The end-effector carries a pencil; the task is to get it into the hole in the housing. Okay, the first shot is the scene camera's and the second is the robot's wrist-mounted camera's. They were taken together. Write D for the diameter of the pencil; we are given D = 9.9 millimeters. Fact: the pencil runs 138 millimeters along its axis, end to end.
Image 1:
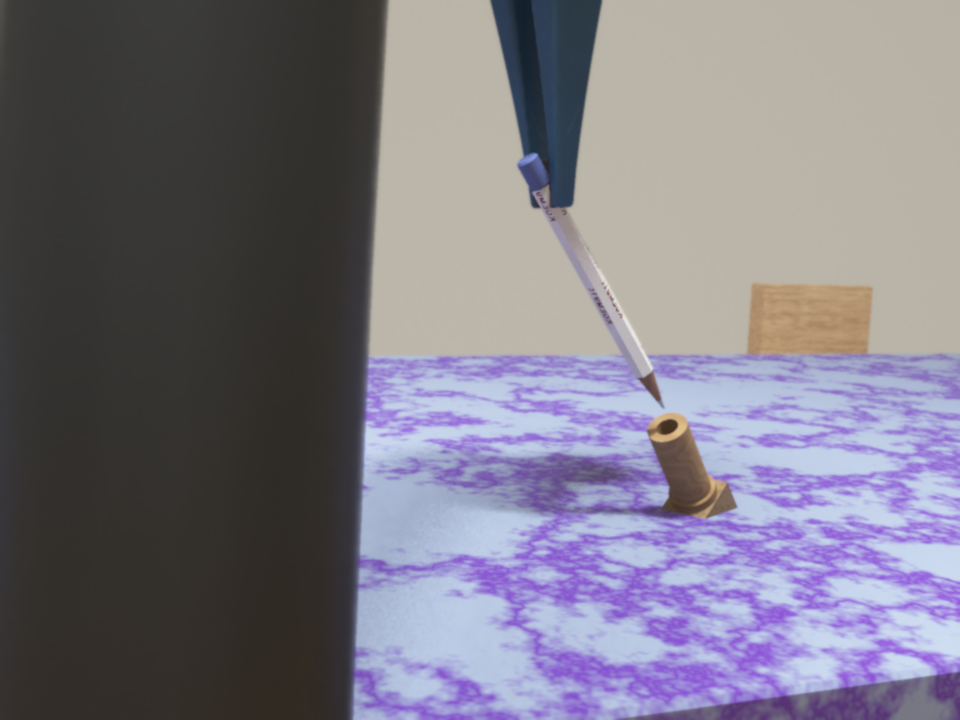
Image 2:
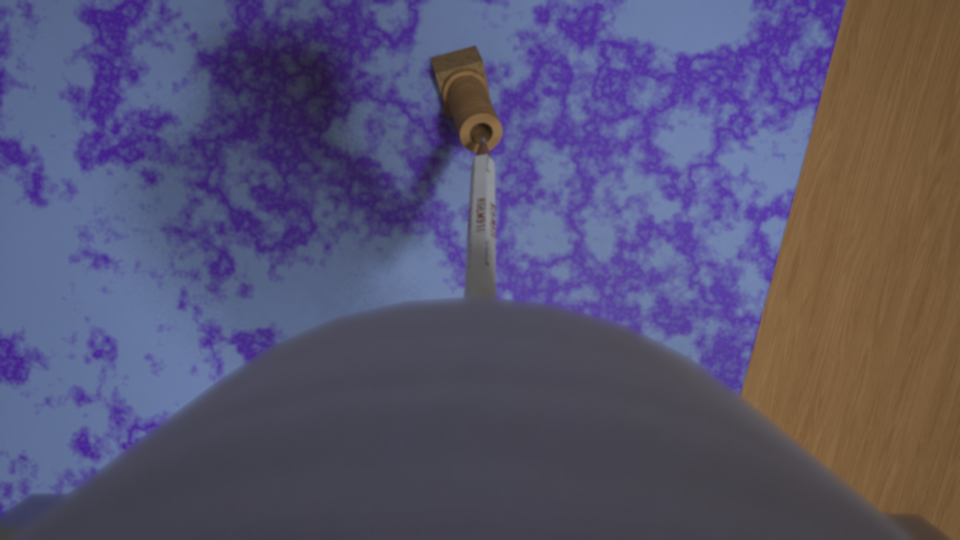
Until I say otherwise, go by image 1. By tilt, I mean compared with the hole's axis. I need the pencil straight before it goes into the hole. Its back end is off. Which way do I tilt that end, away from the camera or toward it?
Toward the camera.
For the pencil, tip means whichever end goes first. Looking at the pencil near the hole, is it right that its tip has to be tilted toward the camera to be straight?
No
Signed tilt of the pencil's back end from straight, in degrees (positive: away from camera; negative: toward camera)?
+9.3°
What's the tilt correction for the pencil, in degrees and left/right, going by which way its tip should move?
6.4° left
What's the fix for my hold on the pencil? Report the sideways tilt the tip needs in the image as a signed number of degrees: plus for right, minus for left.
-6.4°
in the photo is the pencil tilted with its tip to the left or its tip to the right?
right
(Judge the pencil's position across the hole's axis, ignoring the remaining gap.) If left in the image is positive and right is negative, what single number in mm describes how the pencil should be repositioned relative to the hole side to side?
+1.8 mm
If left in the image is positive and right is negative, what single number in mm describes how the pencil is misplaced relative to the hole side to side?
-1.8 mm
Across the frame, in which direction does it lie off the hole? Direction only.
right
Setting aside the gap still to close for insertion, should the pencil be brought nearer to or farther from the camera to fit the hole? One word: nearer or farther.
nearer
